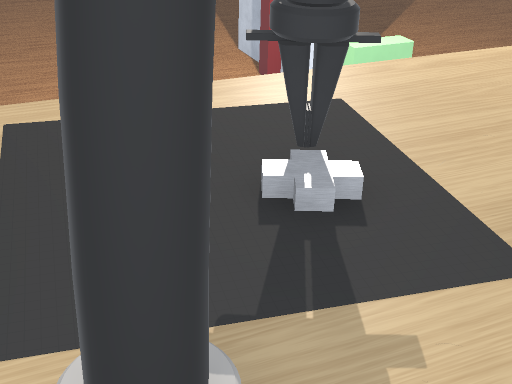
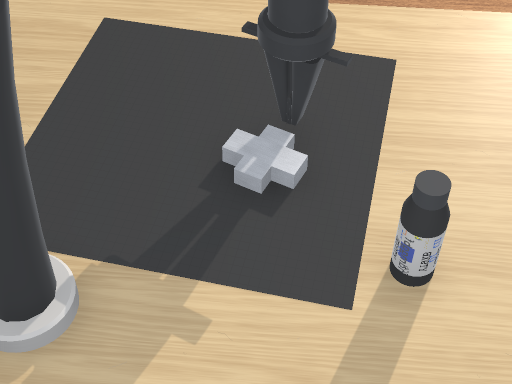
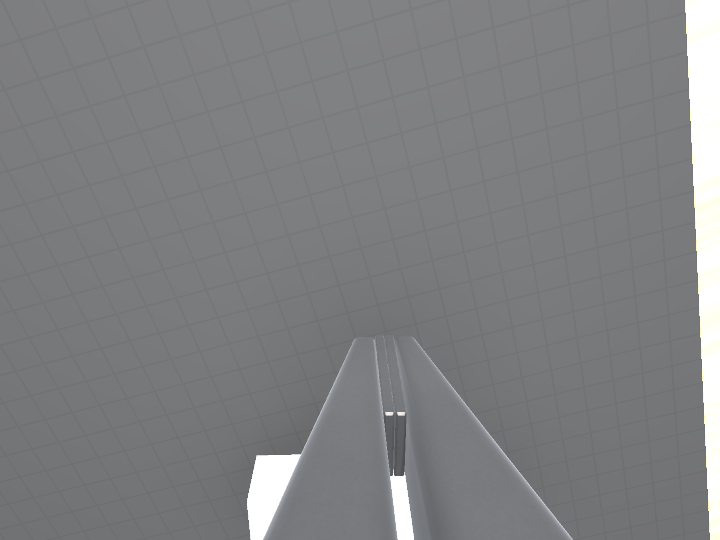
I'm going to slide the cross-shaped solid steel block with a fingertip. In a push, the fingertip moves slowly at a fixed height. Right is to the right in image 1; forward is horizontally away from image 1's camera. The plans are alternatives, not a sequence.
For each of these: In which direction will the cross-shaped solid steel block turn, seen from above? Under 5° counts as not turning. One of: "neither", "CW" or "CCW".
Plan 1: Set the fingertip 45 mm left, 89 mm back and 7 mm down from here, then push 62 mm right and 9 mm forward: CCW
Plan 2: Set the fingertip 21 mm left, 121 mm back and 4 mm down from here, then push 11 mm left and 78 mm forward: CW
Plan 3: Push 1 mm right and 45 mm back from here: neither
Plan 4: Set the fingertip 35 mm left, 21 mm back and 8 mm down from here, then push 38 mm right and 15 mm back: CW
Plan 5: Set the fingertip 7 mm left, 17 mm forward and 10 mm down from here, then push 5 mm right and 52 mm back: neither
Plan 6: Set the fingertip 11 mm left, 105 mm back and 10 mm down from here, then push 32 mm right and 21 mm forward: CCW
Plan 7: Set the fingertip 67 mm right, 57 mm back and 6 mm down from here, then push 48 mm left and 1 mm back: neither
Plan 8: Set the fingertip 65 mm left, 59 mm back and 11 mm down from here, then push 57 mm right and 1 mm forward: neither
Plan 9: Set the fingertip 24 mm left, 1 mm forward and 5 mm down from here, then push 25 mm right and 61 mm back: neither
